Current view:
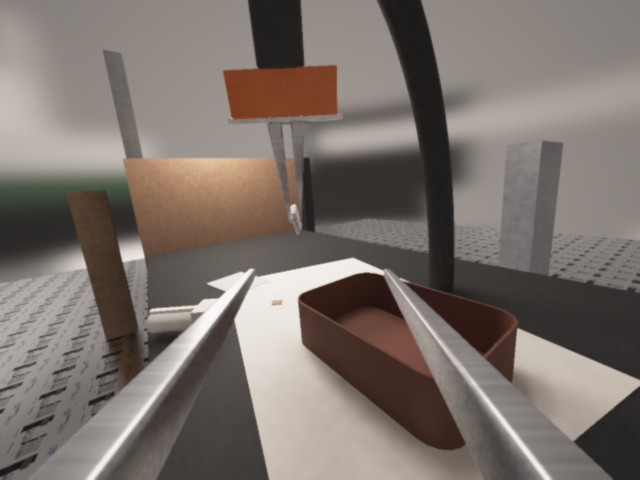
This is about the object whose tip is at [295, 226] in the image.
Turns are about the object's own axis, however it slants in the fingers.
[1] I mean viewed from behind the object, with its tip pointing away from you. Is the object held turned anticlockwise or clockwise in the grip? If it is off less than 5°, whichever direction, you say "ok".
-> clockwise
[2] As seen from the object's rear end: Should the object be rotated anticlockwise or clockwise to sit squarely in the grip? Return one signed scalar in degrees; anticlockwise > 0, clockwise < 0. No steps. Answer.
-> 14.2
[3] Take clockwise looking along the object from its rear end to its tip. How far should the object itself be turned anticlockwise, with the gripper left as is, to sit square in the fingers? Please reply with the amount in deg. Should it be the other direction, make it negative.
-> 14.2
